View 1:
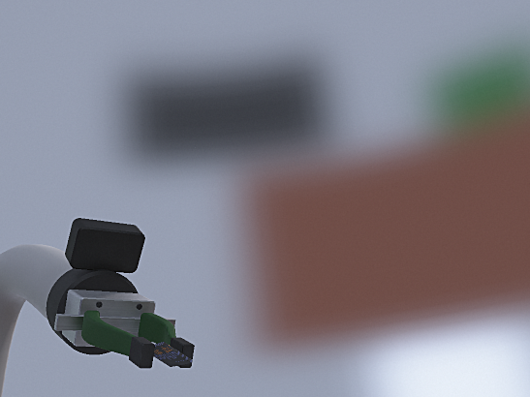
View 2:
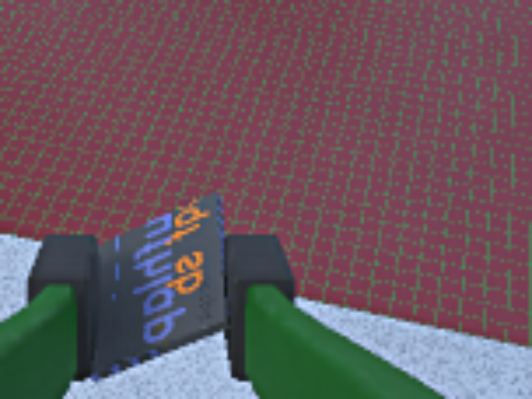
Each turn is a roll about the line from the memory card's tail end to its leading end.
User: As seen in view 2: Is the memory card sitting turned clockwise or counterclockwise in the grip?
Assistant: counterclockwise
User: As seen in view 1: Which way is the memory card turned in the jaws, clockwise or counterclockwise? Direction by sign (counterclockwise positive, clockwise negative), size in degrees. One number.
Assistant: -30
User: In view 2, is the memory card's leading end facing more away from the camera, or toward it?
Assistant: away
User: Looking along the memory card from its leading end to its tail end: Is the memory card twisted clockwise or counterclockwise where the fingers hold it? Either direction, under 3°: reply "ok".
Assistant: clockwise
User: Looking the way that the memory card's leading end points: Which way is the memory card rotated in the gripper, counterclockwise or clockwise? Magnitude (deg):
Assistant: 30° counterclockwise
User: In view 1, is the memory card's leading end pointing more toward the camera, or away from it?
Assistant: toward
